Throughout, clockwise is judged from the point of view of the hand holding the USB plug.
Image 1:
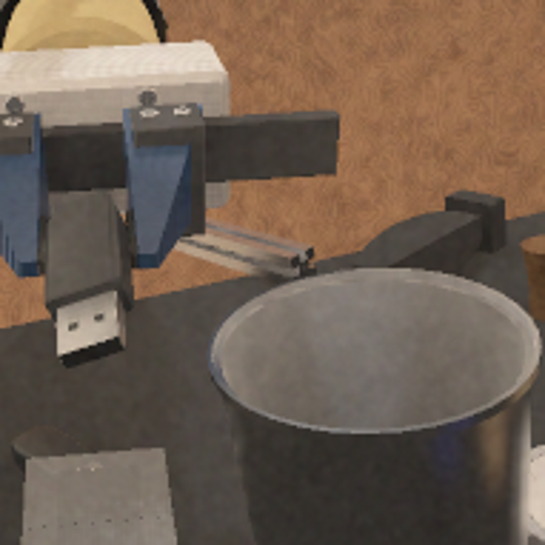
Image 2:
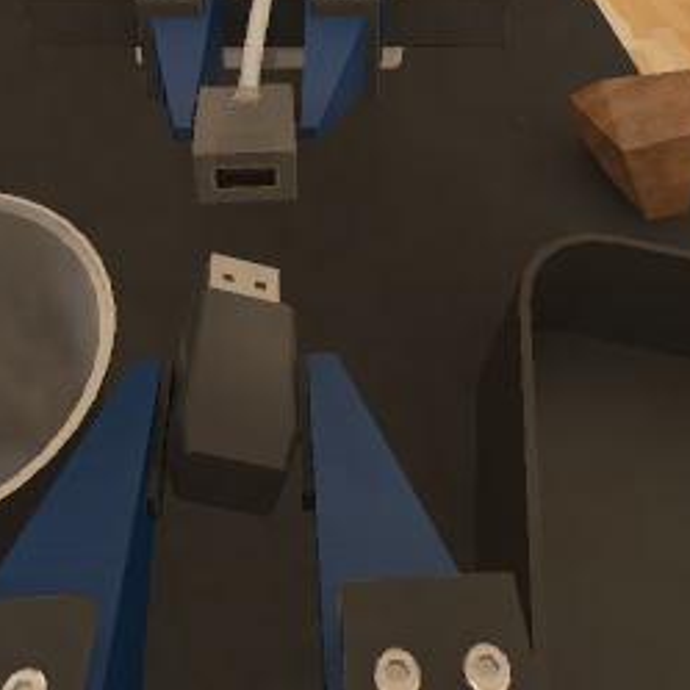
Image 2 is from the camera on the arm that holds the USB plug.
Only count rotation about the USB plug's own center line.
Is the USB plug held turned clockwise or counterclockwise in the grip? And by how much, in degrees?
Clockwise, 19°
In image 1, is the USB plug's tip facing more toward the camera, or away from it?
Toward
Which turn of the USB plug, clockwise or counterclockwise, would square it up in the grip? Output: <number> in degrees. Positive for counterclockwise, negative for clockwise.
19
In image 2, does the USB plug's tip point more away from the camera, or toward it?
Away
